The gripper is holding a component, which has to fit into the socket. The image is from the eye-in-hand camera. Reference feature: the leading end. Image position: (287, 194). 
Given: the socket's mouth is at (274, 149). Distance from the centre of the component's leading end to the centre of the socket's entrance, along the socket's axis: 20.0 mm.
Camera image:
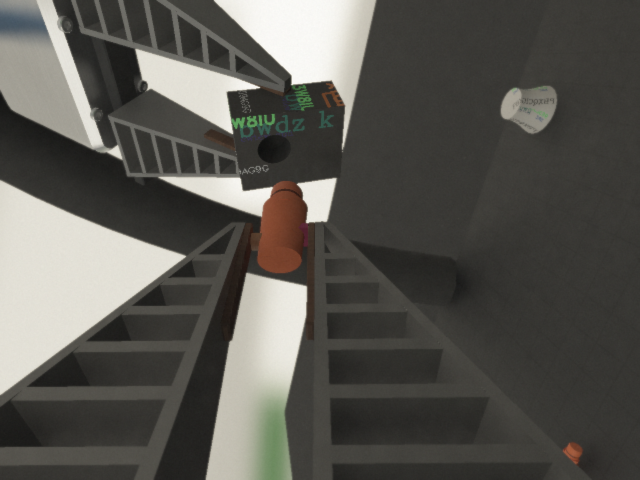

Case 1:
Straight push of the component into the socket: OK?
Not yet. Tilt the component's rear end 11 deg right and 15 deg away from the camera, pivoting on its leading end. Shift the component 1 mm towards the camera. Then slide it straight in.
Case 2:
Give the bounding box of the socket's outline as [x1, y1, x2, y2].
[257, 134, 290, 163]
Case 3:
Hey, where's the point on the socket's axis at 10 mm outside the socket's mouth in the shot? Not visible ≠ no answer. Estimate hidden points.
(280, 169)
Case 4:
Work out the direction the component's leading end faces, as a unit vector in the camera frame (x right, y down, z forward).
[0.00, -0.57, 0.82]
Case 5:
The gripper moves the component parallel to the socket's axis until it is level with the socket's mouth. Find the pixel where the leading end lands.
(275, 153)
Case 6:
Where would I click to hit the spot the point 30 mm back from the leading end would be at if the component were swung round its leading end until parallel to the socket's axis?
(310, 277)
